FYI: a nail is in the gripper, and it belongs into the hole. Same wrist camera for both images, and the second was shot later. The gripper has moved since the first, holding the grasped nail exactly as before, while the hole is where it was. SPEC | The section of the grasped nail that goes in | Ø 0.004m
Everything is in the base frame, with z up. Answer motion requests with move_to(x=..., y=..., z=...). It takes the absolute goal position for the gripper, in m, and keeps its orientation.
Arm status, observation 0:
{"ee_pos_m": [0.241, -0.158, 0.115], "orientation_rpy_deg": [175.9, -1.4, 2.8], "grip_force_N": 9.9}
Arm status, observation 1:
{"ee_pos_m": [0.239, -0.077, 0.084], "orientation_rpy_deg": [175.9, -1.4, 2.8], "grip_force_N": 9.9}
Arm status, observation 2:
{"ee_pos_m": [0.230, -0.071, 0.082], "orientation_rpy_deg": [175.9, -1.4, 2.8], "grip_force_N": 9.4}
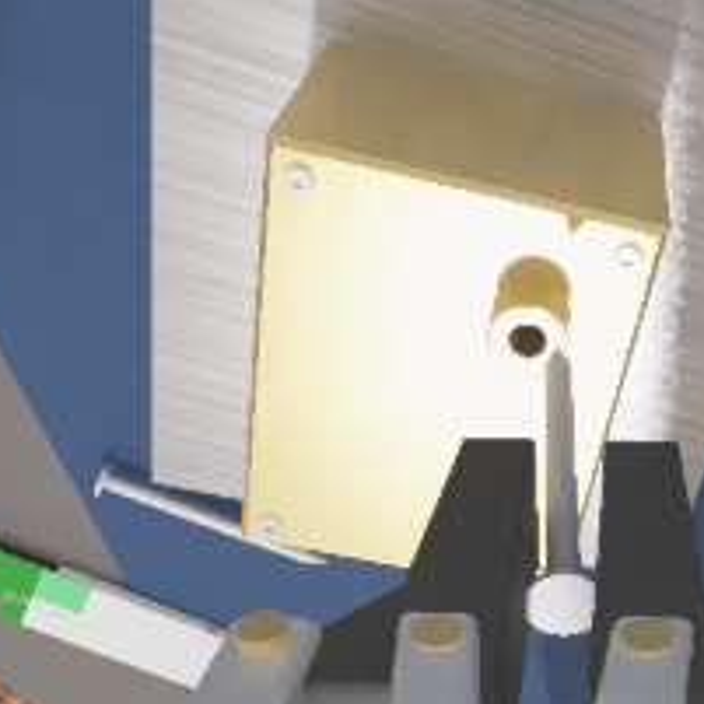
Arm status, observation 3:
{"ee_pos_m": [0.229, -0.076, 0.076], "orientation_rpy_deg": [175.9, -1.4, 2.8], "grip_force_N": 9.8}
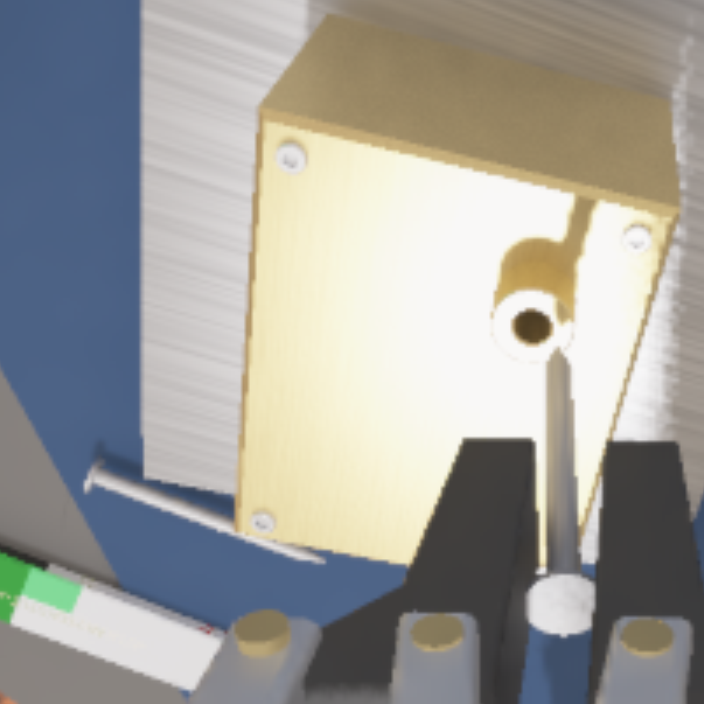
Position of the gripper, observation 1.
[0.239, -0.077, 0.084]
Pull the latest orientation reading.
[175.9, -1.4, 2.8]
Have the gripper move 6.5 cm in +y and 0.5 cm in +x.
move_to(x=0.234, y=-0.011, z=0.076)
